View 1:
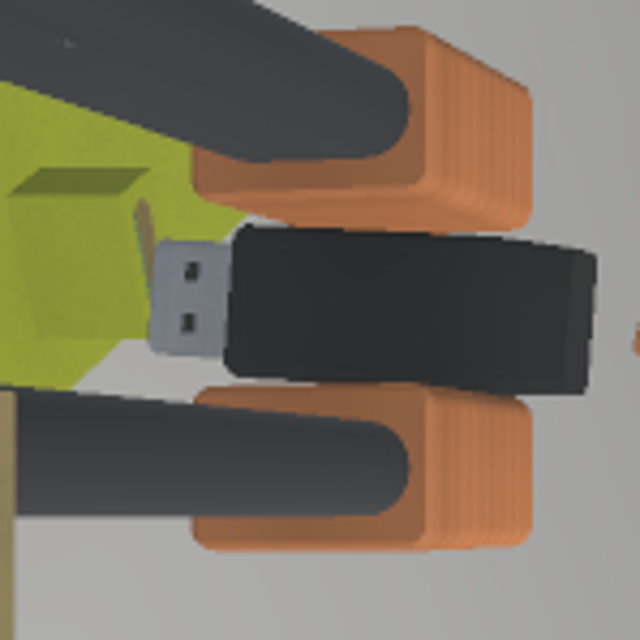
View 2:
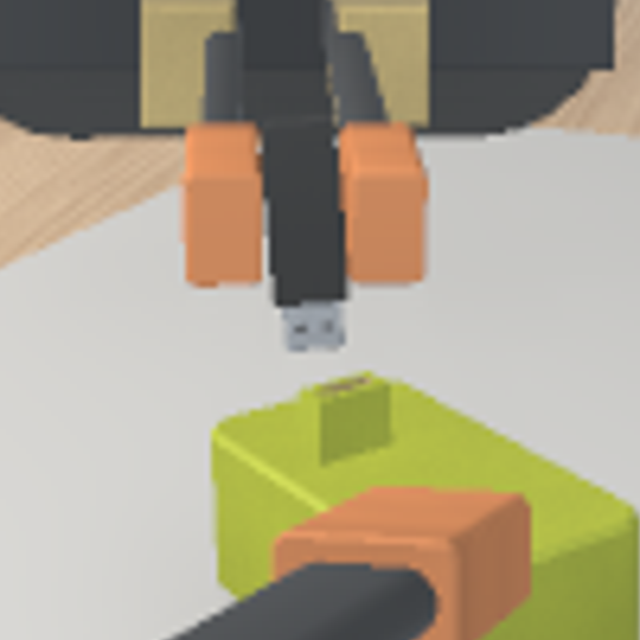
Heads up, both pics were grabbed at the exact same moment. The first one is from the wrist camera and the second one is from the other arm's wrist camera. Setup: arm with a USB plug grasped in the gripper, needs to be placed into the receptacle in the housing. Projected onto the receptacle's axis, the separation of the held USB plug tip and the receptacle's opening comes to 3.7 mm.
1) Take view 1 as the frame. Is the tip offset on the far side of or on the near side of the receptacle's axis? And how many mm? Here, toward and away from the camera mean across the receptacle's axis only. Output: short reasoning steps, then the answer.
View 1: tip at (157, 296), receptacle at (149, 253)
View 2: tip at (315, 347), receptacle at (344, 386)
Let g be the gap along the axis, d the offset away from view 1's camera, and s the offset downward in view 1
s ≈ 3.1 mm
In view 1 it looks 0.6 mm out along the axis: 0.89 g + 0.45 d = 0.6
In view 2 it looks 5.6 mm out along the axis: 0.93 g - 0.37 d - 0.05 s = 5.6
Solving: g = 3.8 mm, d = -6.1 mm
=> 6.1 mm to the near side
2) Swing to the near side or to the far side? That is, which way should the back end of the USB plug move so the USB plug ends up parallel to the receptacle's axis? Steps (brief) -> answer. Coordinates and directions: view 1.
If it were straight, the USB plug would be seen about 63° from end-on
It's seen about 61° from end-on
Its back end leans 63 - 61 = 2° to the near side, so its tip points to the far side
=> Far side
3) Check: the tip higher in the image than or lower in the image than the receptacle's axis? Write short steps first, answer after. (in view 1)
Tip at (157, 296), receptacle at (149, 253)
Gap along the axis ≈ 3.7 mm
Pushed straight in, it lands at (111, 295)
Its miss has a component of 42.8 px toward the bottom of the picture
Scale that way ≈ 13.7 px/mm
Offset = 42.8 / 13.7 = 3.1 mm
=> Lower
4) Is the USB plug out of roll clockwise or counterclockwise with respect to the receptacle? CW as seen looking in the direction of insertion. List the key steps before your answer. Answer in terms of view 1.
Across its tip, its midline runs from (153, 353) to (162, 239)
Matched to the receptacle, that would run from (167, 348) to (148, 243)
So it's rolled about 28° clockwise
=> Clockwise
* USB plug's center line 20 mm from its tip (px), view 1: (412, 312)
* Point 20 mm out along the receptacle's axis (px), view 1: (400, 256)
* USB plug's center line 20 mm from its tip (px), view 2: (304, 208)
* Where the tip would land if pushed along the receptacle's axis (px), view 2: (316, 372)
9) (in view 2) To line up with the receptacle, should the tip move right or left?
Right
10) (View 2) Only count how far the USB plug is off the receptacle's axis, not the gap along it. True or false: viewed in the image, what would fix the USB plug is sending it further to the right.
True
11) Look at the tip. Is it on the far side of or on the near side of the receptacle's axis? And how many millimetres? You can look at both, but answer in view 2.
5.7 mm to the far side
